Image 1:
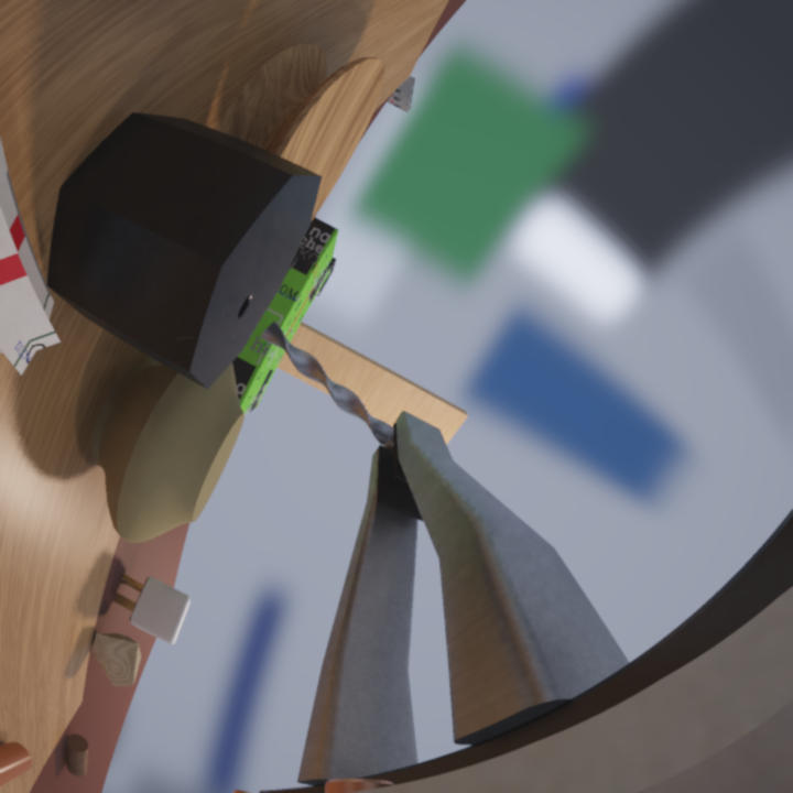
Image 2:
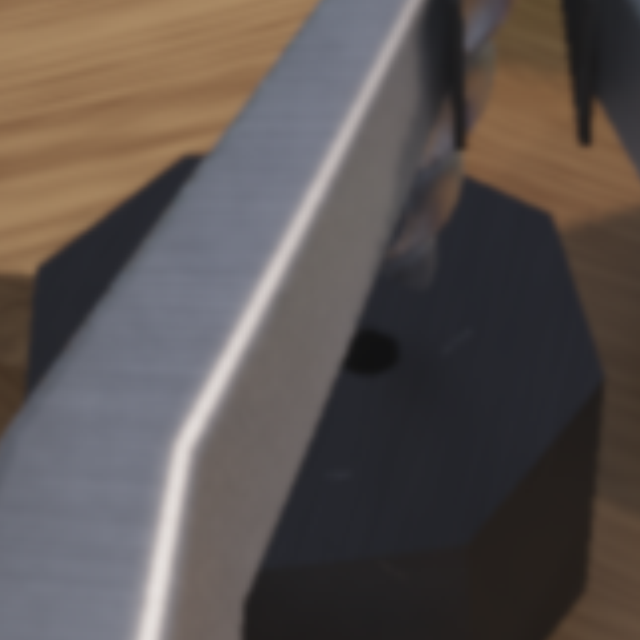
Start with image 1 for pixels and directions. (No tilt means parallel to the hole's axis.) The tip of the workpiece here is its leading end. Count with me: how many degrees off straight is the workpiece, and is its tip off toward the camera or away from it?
4 degrees, away from the camera.
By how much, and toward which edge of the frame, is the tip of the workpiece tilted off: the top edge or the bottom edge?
14° toward the top edge
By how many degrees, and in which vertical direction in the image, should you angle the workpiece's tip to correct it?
14° down
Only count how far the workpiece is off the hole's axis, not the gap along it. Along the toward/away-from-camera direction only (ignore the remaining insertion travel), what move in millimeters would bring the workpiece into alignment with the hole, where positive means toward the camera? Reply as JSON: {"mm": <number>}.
{"mm": 5}
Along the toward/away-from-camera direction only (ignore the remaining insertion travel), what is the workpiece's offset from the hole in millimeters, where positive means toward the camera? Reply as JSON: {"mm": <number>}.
{"mm": -5}
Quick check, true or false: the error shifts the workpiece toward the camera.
False
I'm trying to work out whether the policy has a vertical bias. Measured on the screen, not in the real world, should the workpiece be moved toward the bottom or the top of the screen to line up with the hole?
Top
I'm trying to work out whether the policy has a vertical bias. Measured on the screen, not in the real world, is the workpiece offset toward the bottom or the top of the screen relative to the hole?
Bottom
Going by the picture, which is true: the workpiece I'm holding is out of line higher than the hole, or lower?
lower
